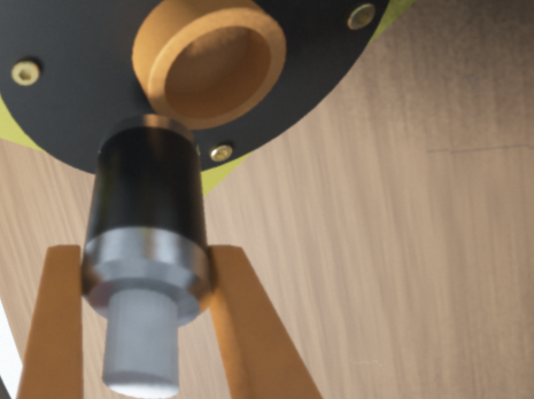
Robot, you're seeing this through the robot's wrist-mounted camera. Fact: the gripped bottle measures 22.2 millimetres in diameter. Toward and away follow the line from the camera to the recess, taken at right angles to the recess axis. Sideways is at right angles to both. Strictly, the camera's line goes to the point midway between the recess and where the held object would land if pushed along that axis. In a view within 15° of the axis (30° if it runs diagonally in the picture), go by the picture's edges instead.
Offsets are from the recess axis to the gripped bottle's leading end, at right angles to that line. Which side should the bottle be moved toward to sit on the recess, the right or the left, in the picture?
right
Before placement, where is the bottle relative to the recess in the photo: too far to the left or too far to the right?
It's too far to the left.
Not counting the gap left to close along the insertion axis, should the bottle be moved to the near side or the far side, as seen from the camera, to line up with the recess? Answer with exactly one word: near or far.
near
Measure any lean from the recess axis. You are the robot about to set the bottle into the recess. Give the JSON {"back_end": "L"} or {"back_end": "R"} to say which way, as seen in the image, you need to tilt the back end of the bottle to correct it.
{"back_end": "R"}
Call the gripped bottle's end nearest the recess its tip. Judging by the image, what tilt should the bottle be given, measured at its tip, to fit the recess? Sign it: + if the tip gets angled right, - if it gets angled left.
-16°
